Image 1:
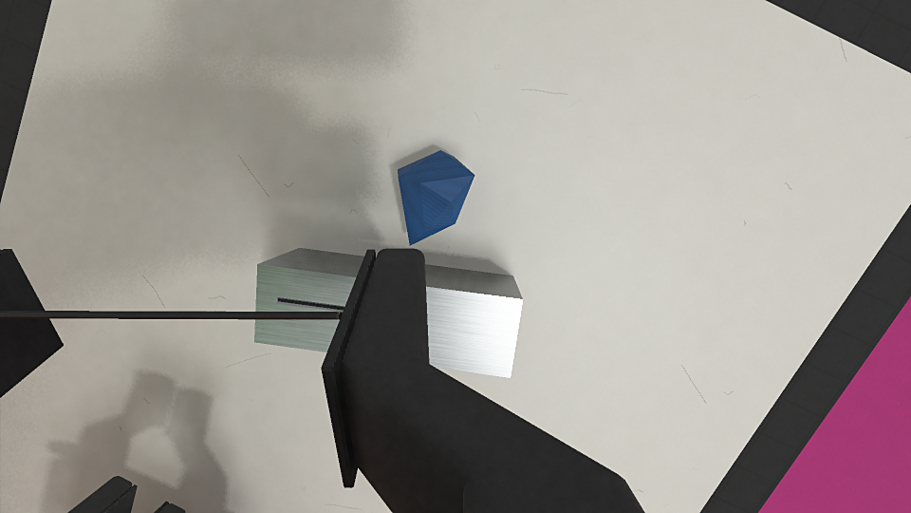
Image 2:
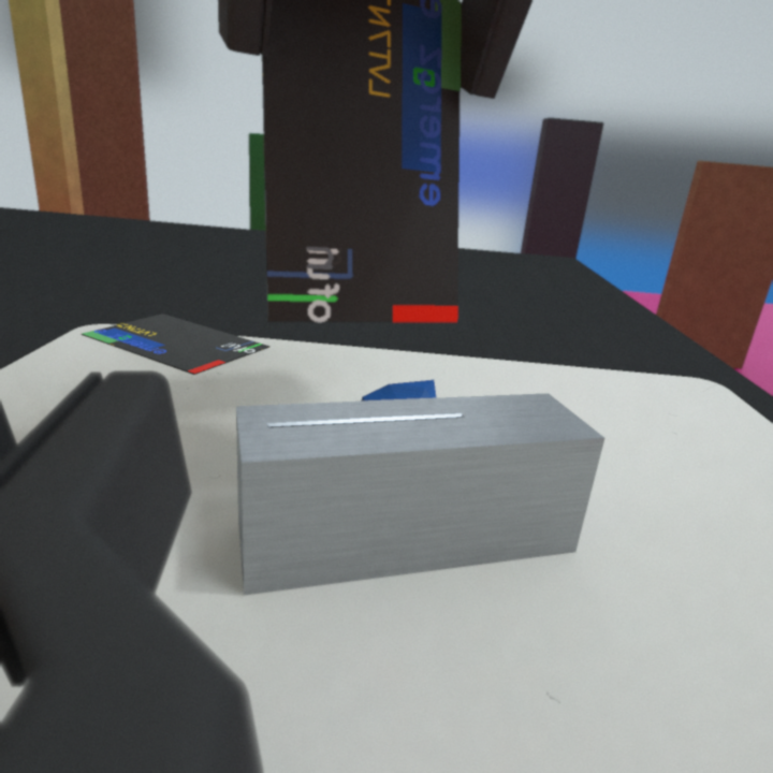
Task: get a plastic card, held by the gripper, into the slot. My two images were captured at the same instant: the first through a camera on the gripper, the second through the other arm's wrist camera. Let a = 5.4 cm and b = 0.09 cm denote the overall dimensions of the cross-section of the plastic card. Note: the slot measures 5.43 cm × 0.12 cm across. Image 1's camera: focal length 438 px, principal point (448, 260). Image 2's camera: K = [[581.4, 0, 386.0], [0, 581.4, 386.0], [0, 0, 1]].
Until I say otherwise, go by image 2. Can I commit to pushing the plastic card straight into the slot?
Not yet. Swing the plastic card's rear end 4.5° right and 16.8° closer to the camera, pivoting on its tip. Turn it 7.4° clockwise, as seen from its rear end. Shift the plastic card 2.3 mm right and 6.4 mm closer to the camera. Then push it straight in.

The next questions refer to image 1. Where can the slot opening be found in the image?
(348, 309)

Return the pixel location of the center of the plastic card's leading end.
(325, 313)

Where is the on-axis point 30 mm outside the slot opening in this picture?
(320, 339)

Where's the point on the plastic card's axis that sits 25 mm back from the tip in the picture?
(296, 313)

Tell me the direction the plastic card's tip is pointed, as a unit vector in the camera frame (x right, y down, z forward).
[0.02, 0.12, 0.99]

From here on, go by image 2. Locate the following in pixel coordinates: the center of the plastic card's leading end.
(369, 322)

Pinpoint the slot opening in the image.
(370, 420)

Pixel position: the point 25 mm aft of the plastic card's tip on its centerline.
(368, 226)

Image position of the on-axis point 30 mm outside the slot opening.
(378, 314)

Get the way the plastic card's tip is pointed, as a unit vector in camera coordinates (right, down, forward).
[0.00, 0.99, 0.11]

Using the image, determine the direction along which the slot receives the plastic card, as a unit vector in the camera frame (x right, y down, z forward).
[-0.08, 0.92, 0.39]

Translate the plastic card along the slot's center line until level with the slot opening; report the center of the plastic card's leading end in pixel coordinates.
(362, 409)

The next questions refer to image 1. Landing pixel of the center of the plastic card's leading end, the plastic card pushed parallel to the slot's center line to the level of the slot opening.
(348, 292)
